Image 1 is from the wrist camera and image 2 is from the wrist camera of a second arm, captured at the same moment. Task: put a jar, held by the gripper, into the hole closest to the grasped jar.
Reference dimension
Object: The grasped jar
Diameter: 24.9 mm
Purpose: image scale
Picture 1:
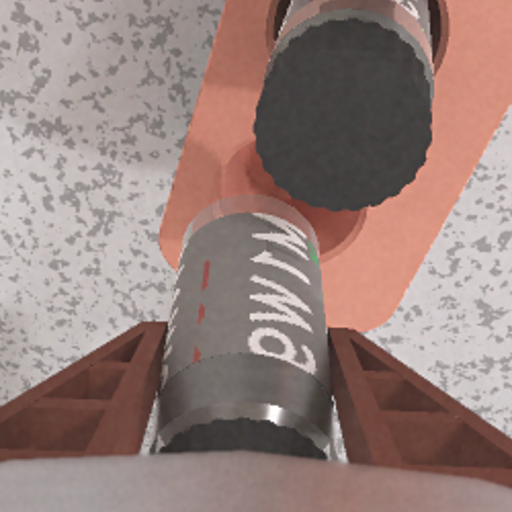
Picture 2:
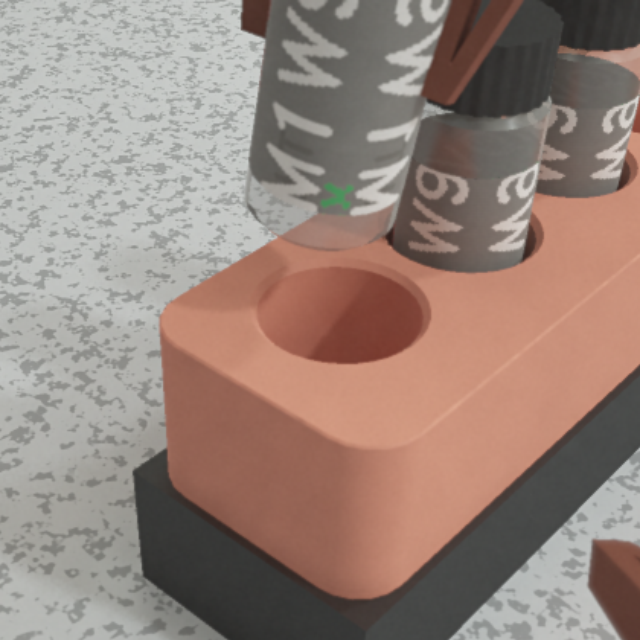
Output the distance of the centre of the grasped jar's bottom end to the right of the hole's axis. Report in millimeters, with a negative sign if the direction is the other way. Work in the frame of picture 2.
-4.6
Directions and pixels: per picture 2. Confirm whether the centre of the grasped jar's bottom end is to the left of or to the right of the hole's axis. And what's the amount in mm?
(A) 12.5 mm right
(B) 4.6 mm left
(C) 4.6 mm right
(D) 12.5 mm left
B
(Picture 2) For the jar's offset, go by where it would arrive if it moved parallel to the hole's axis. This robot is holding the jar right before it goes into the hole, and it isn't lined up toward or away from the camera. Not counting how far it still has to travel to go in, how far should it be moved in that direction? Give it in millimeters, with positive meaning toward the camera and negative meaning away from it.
+1.8 mm
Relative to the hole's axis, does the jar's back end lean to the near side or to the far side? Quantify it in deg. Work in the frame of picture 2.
near side, 3°
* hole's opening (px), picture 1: (288,202)
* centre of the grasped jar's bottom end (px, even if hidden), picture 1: (250,248)
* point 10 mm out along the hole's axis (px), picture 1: (282,229)
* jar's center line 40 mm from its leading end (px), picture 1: (245,403)
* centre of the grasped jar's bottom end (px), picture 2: (318,212)
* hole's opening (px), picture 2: (340,307)
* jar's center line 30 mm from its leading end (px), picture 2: (352,38)
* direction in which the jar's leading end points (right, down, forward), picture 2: [-0.13, 0.68, 0.72]
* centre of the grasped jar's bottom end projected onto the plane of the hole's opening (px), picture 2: (313,300)
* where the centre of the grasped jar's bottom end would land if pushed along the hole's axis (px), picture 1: (263,200)
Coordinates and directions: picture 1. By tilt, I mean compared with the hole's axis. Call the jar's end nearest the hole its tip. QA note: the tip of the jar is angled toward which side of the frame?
Left
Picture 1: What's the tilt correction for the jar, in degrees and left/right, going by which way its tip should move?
8° right
